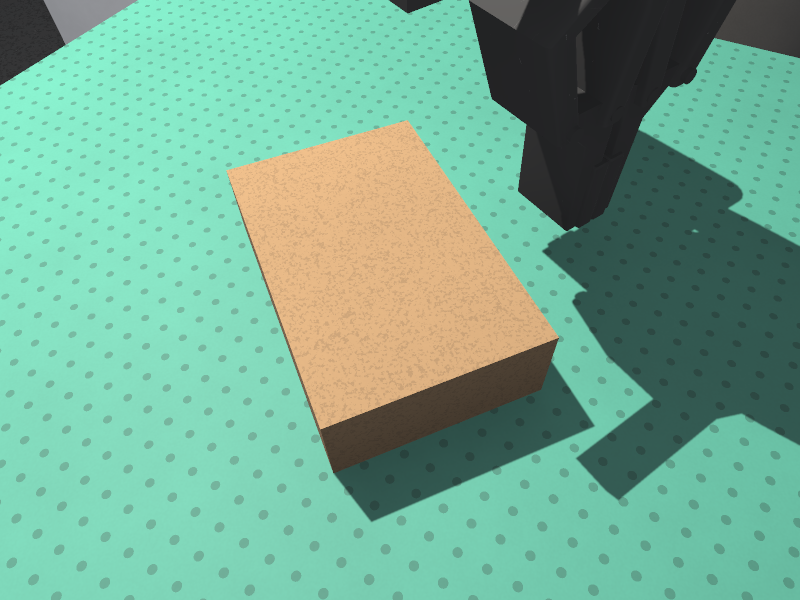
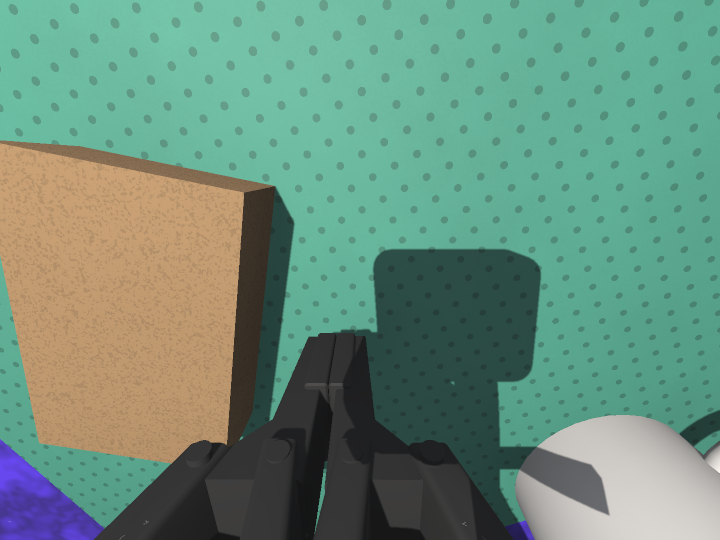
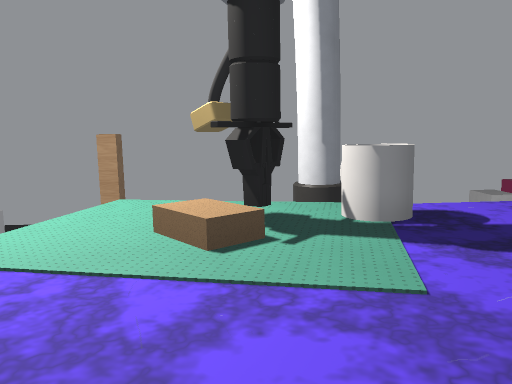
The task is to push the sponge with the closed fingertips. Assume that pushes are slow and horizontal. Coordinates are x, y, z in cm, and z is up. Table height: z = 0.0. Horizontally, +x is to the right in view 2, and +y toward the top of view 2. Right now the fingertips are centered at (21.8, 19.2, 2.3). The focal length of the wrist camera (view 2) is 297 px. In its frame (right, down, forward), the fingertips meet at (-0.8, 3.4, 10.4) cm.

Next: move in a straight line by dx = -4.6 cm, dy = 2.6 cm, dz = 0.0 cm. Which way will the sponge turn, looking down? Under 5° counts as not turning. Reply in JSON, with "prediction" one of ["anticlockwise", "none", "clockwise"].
{"prediction": "anticlockwise"}

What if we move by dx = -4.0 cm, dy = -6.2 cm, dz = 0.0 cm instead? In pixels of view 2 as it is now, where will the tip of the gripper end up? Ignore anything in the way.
(246, 489)

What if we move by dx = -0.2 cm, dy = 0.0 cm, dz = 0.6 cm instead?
(331, 377)

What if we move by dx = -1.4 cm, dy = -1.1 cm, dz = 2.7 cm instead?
(281, 460)
